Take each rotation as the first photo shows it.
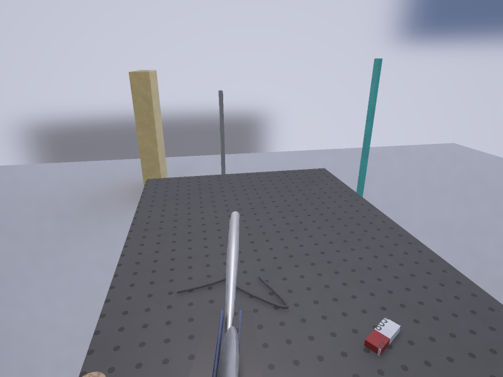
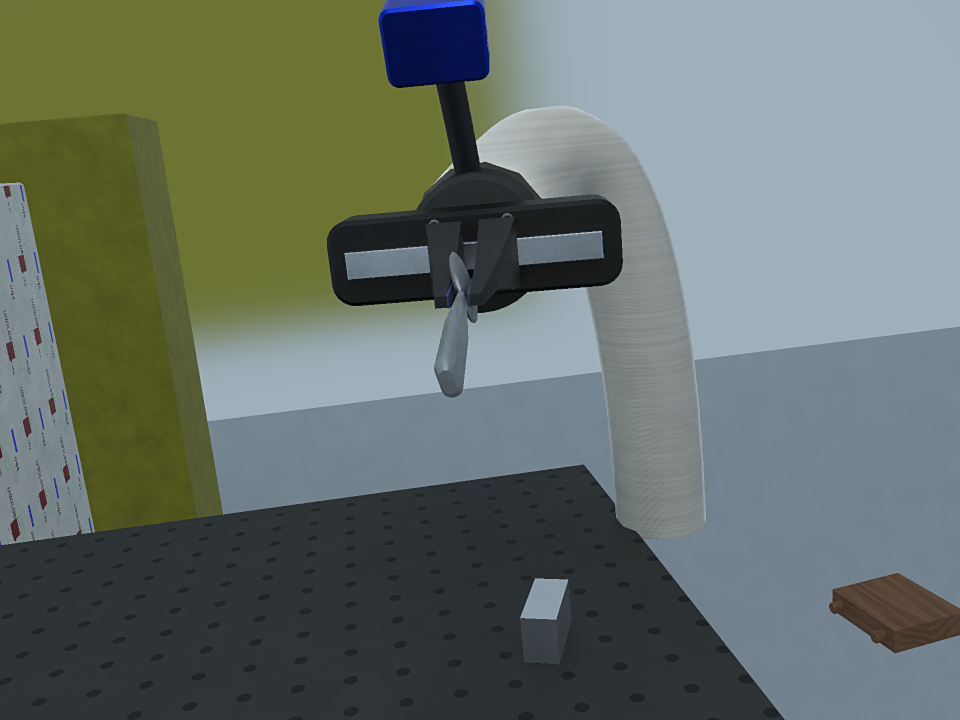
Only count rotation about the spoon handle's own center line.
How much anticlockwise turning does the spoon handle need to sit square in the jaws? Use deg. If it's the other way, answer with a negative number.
14
